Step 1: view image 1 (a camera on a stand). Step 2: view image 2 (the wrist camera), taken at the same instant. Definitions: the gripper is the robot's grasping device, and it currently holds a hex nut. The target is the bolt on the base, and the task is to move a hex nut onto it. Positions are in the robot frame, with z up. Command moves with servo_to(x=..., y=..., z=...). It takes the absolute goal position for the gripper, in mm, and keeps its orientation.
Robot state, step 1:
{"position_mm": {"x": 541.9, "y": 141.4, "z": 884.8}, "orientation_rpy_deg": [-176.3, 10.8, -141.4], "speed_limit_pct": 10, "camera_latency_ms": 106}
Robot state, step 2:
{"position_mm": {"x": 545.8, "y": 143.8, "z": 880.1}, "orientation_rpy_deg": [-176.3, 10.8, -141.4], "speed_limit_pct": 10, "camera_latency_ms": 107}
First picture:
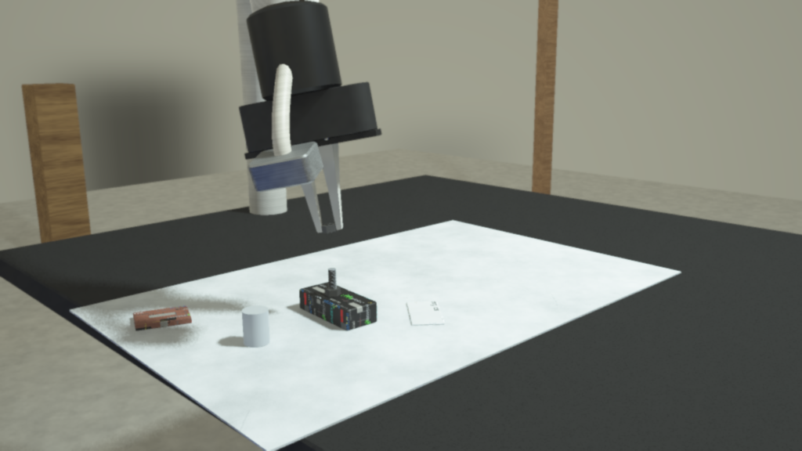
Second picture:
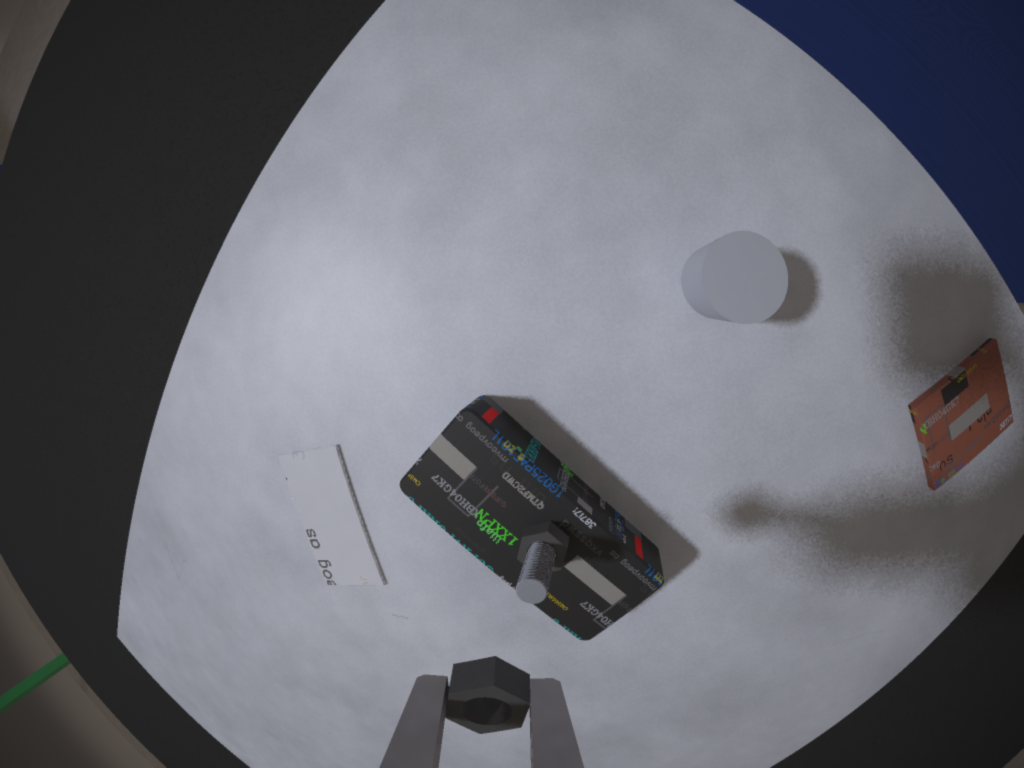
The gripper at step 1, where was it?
{"x": 541.9, "y": 141.4, "z": 884.8}
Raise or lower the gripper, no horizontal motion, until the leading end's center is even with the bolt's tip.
servo_to(x=545.8, y=143.8, z=843.0)
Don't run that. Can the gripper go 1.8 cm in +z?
servo_to(x=545.8, y=143.8, z=898.1)
